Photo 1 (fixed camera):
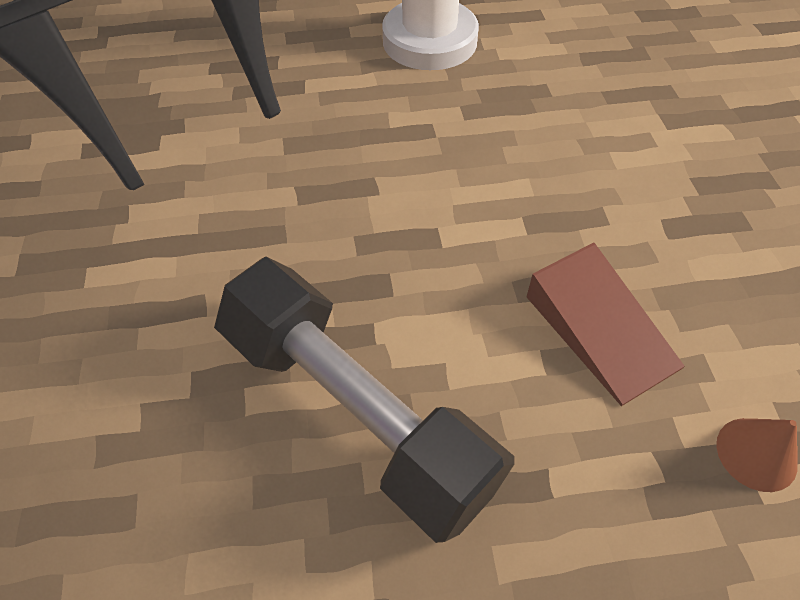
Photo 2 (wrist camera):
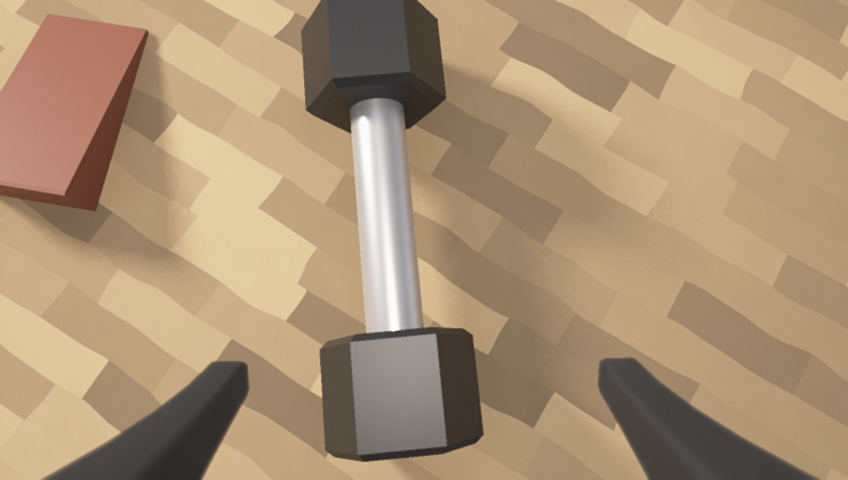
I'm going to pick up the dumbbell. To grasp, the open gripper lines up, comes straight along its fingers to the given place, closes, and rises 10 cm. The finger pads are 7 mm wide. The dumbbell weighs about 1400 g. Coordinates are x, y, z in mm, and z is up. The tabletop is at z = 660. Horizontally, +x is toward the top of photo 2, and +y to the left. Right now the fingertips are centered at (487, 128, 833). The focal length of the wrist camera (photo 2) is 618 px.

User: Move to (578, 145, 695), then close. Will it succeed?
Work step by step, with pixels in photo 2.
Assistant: Open fingertips: (311, 157) and (456, 156)
Their height above the table: 35 mm
Way in: clear.
The fingers overlap it by 6 mm from their tips.
They meet a corner or a slope.
That's too steep for friction to hold.
Answer: No
